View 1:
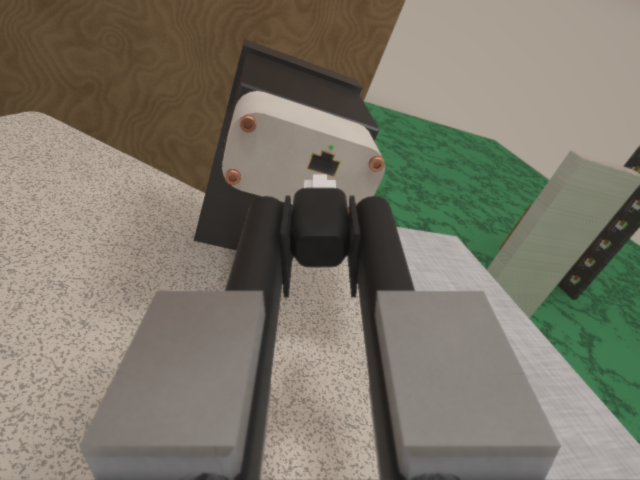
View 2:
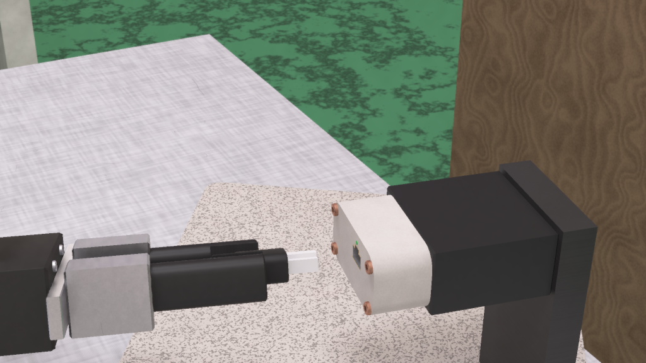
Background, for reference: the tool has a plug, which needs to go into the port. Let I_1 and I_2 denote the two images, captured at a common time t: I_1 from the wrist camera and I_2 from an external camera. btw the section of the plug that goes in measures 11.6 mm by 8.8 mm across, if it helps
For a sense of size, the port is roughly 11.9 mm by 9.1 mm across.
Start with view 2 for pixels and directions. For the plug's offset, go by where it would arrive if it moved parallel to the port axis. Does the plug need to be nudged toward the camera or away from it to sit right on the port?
Toward it
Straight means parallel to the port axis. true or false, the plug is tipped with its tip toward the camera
true
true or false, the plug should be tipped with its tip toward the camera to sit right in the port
false
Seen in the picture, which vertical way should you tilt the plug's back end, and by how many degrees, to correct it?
Down, 4°
